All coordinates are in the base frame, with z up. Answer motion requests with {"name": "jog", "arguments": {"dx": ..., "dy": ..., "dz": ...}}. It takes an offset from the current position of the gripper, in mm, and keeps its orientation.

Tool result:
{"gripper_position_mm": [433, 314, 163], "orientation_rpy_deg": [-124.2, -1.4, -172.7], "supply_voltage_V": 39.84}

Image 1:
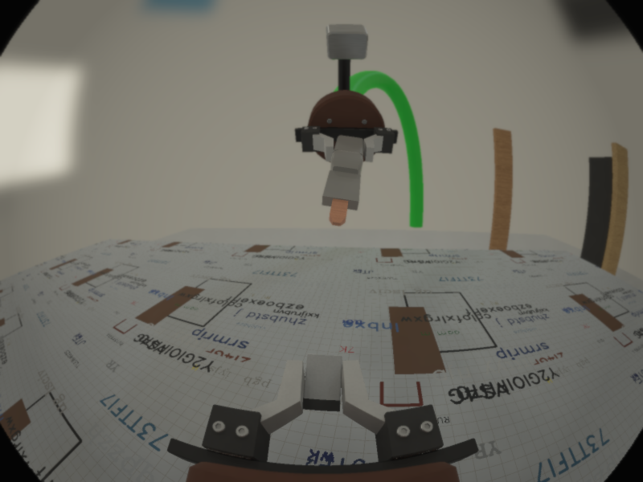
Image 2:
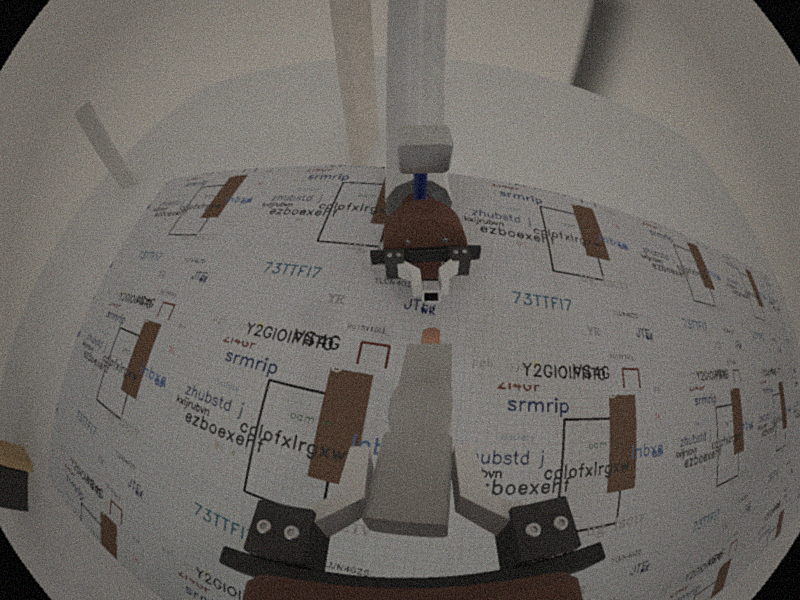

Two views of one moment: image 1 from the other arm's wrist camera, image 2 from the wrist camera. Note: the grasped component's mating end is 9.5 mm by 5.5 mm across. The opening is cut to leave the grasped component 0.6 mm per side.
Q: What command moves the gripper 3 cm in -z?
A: {"name": "jog", "arguments": {"dx": 0, "dy": 0, "dz": -30}}
